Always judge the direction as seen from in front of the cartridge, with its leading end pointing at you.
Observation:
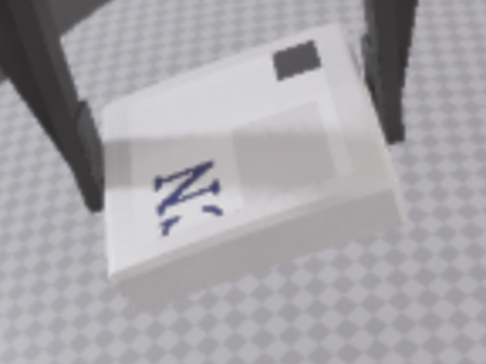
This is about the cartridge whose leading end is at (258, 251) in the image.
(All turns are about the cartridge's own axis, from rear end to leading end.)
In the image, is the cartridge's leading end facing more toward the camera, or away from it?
toward

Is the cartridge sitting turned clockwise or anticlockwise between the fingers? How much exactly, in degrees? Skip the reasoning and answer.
anticlockwise, 9°
